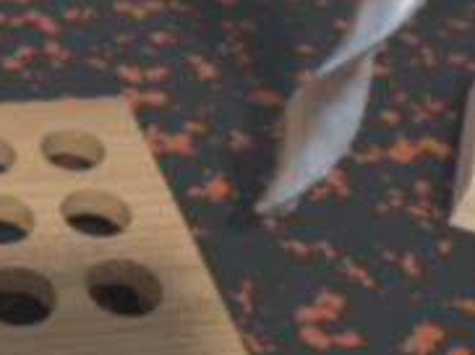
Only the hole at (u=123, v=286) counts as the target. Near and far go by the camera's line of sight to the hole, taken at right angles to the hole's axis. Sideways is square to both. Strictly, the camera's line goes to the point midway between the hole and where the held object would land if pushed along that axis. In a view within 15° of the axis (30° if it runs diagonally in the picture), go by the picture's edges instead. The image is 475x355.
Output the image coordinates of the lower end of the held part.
(277, 202)

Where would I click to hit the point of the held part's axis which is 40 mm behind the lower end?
(371, 18)

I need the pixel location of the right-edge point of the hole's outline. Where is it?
(162, 299)

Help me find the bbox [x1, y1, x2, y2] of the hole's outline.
[84, 258, 163, 317]

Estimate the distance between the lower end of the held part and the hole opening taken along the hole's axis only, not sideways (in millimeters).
3 mm

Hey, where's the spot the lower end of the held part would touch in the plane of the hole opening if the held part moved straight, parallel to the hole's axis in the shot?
(272, 213)

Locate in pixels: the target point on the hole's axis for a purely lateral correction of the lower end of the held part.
(126, 275)

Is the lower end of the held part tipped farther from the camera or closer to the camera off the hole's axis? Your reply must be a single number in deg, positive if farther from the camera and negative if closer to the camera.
-8

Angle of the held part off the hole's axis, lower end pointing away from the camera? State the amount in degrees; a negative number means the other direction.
-8

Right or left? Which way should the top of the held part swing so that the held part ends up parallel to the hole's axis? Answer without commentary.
left

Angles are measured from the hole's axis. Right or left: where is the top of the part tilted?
right

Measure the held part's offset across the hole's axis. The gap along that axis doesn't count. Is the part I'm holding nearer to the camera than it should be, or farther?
It's farther than it should be.
